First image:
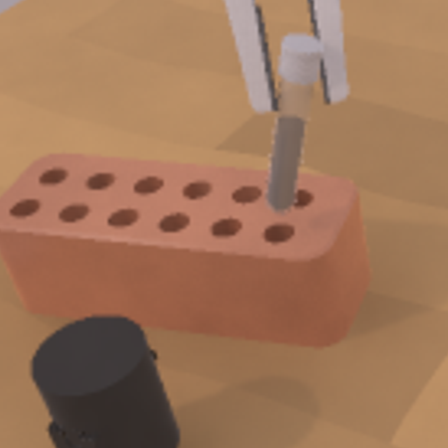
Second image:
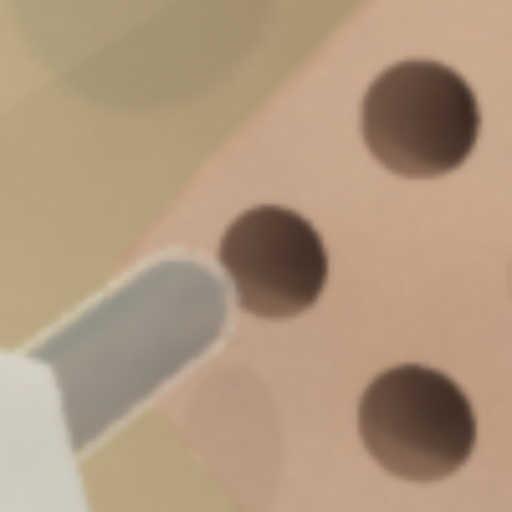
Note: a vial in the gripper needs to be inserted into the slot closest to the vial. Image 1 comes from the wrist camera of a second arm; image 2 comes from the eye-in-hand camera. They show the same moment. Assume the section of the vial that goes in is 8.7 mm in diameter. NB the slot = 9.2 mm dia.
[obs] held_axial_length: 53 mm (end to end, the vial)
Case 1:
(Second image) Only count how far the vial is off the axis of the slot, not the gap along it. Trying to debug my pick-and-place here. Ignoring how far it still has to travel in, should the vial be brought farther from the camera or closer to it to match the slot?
Closer
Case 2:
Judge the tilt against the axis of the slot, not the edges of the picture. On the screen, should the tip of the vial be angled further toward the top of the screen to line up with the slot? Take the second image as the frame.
No
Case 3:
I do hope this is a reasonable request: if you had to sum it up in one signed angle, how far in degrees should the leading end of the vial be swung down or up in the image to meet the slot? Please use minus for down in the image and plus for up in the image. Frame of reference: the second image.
-12.4°
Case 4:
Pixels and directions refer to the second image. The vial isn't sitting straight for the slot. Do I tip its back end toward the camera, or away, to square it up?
Toward
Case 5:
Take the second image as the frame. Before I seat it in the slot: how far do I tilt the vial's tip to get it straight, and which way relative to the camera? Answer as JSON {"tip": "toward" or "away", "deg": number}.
{"tip": "away", "deg": 11.0}
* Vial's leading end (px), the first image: [278, 211]
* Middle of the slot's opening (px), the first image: [278, 233]
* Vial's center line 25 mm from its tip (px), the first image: [289, 136]
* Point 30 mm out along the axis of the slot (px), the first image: [259, 147]
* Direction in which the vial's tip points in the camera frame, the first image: [-0.23, 0.78, 0.58]
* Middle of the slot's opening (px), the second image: [271, 262]
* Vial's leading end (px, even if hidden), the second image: [208, 284]
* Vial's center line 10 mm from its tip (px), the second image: [140, 336]
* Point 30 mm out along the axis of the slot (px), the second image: [98, 314]
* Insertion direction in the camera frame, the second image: [0.58, -0.08, 0.81]
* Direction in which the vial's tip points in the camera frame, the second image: [0.64, -0.33, 0.70]
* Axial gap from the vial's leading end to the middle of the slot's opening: 8.7 mm
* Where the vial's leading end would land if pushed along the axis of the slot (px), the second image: [253, 271]
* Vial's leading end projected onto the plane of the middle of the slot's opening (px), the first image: [283, 234]
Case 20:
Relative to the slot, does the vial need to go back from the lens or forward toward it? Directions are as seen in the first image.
Back from the lens, 1.3 mm.
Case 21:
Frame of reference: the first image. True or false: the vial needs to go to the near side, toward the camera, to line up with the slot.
False
